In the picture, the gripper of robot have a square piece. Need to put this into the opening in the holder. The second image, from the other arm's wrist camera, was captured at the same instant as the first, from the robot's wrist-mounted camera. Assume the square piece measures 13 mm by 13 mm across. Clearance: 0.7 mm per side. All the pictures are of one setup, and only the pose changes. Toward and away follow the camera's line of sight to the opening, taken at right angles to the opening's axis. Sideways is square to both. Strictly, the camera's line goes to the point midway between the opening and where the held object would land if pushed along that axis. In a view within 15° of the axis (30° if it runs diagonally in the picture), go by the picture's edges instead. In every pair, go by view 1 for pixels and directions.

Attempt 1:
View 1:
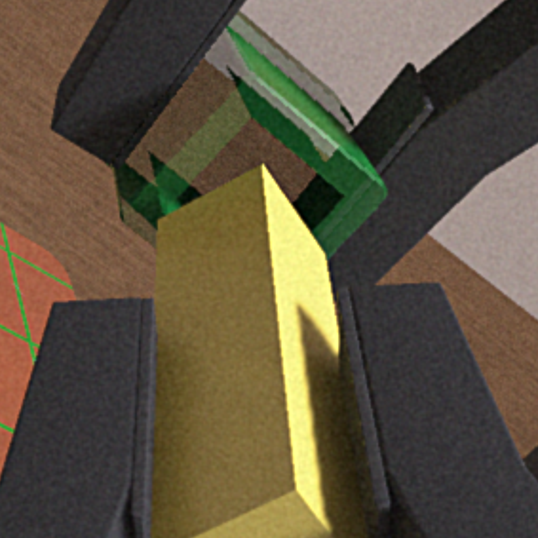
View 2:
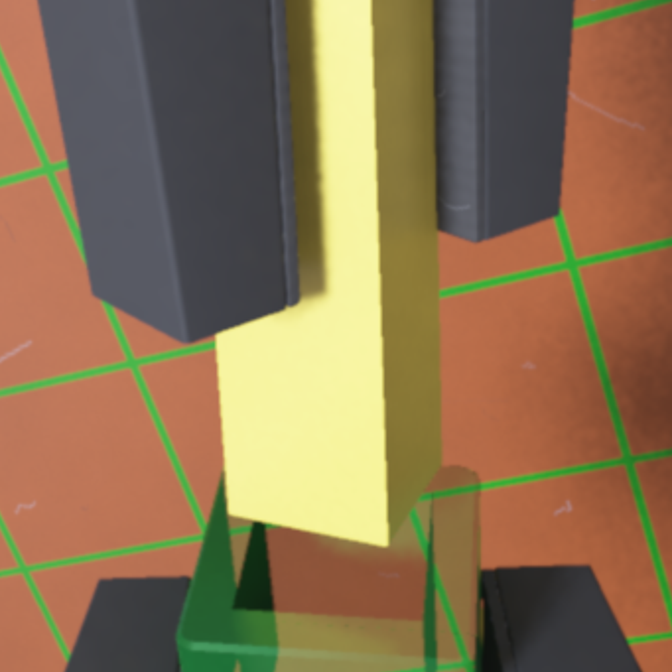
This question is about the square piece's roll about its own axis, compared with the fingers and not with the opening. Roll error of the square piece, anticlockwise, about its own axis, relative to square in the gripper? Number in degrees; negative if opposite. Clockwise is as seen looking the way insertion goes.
28
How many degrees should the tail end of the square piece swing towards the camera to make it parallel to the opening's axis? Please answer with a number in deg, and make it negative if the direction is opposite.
5
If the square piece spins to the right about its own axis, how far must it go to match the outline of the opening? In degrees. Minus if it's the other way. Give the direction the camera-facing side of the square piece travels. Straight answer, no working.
-15
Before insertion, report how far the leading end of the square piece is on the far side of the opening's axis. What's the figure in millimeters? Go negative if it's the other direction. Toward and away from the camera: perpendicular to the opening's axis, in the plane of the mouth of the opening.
1.3
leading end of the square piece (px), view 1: (241, 237)
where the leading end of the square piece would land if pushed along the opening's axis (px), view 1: (236, 223)
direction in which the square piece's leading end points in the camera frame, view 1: [0.04, -0.36, 0.93]

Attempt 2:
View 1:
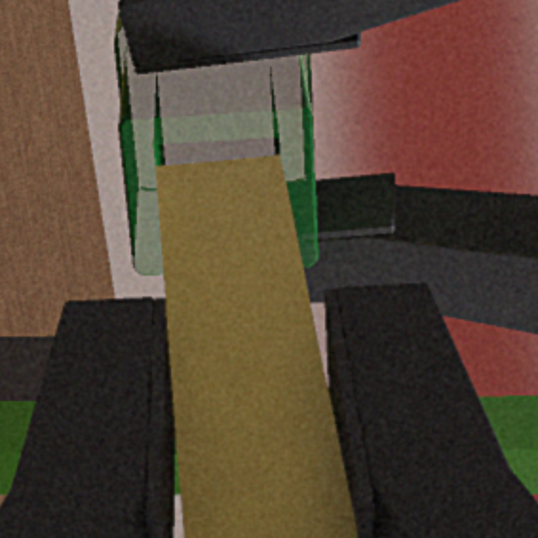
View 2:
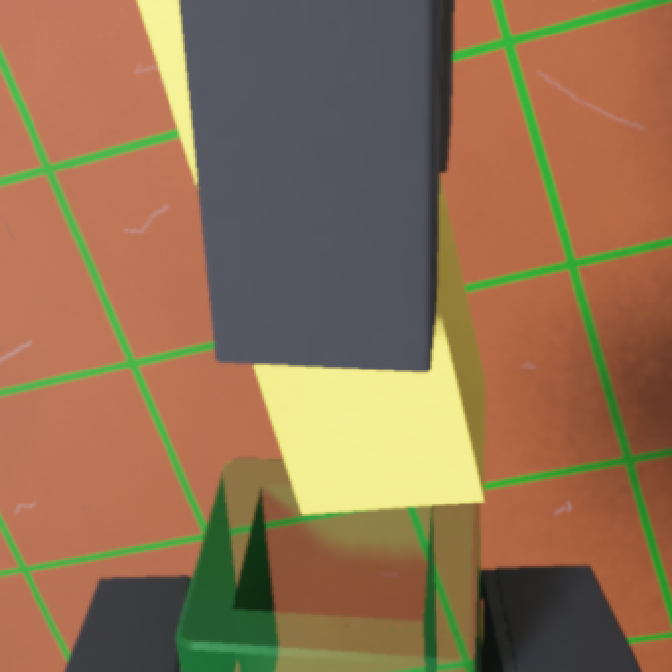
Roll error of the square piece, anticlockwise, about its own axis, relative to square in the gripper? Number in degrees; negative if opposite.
0
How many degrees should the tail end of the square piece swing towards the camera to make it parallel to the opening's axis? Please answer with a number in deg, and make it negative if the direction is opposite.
9
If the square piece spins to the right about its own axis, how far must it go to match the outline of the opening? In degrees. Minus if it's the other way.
0
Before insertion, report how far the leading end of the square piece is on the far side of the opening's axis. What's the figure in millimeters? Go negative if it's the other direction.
-5.2
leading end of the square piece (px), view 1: (220, 207)
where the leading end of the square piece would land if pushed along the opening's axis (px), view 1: (218, 156)
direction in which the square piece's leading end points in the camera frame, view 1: [-0.03, -0.53, 0.85]
